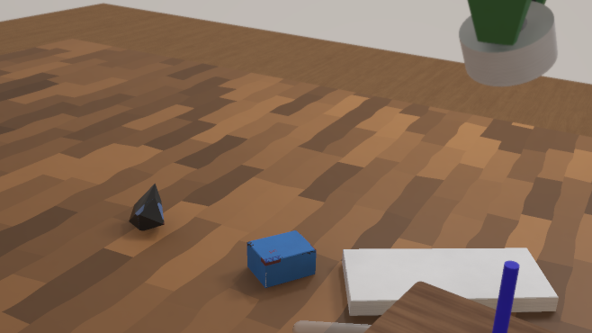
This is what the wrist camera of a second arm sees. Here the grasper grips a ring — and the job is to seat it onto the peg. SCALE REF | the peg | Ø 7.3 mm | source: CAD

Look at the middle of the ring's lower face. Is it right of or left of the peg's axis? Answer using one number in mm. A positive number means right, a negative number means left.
-15
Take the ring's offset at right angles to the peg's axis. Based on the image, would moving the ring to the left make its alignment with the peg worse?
Yes
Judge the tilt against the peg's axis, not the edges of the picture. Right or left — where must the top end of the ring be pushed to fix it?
It must be pushed to the right.
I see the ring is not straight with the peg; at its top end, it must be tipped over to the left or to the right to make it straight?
It must be tipped to the right.
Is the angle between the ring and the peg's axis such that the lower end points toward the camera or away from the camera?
Away
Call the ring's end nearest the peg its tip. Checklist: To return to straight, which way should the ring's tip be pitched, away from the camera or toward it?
The tip should be pitched 22° toward the camera.
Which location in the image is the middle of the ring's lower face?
[510, 59]
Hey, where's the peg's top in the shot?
[511, 264]
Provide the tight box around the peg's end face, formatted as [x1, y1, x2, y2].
[504, 260, 519, 268]
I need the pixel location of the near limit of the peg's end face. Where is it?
[511, 268]
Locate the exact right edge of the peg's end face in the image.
[519, 266]
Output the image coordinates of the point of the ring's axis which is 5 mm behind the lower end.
[509, 49]
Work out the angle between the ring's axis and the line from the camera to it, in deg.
56°
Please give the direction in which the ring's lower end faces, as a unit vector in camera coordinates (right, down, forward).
[0.26, 0.71, 0.66]
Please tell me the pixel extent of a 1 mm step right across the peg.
2.2
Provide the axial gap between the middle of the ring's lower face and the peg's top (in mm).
96 mm
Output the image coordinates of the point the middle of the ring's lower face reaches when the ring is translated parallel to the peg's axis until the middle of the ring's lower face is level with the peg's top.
[480, 256]
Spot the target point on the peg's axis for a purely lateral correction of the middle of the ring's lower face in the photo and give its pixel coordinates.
[547, 65]
